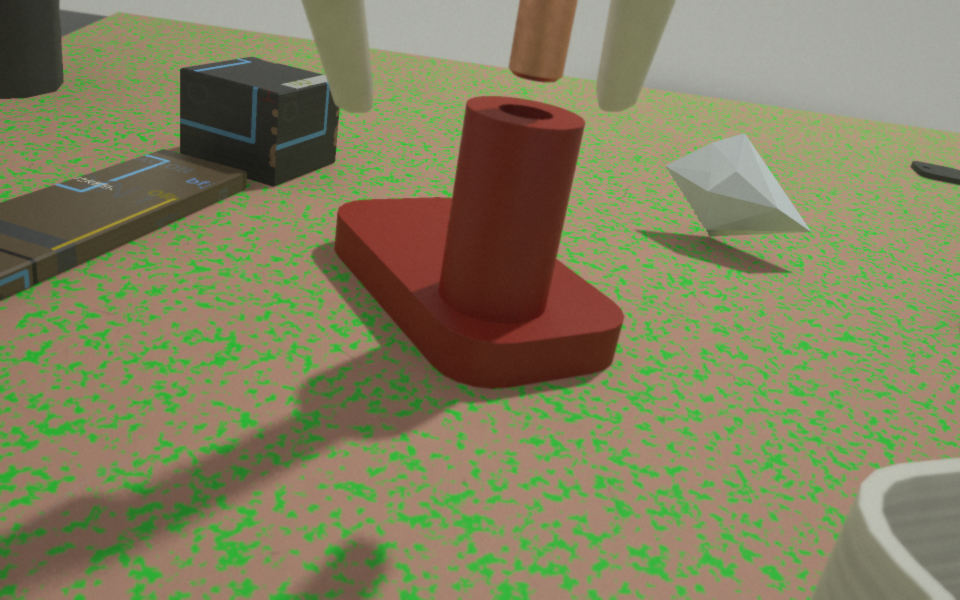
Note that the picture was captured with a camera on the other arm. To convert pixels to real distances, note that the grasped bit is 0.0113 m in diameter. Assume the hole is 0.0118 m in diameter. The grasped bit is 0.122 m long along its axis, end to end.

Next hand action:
Shift the grasped bit 0.8 mm to the far side. Then push it straight in.

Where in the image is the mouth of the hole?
[525, 111]

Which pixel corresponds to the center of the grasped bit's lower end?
[534, 77]

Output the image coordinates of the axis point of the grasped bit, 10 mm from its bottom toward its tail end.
[543, 26]

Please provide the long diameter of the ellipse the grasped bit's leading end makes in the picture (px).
44 px

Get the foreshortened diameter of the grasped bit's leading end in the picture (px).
8 px

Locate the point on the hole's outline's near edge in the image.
[524, 118]

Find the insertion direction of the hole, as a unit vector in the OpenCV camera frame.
[-0.15, 0.89, 0.43]

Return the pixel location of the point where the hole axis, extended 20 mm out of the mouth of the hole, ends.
[543, 12]

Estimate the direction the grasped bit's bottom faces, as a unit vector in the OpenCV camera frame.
[-0.15, 0.89, 0.43]

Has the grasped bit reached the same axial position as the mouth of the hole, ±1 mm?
No

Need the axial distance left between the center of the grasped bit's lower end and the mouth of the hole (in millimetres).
7.5 mm

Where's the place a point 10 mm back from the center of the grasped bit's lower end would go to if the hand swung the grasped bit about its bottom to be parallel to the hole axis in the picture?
[543, 26]

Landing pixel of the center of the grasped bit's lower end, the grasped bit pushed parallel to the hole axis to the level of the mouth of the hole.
[528, 113]
